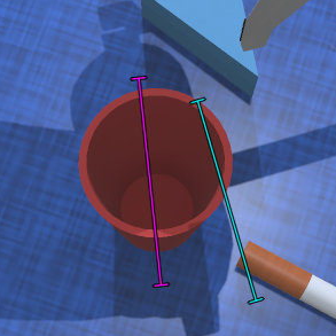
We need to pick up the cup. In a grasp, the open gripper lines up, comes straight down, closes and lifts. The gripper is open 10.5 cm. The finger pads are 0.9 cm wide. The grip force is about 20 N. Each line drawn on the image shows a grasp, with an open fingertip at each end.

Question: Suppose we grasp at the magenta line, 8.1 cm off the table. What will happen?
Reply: It's held firmly, and lifts cleanly.
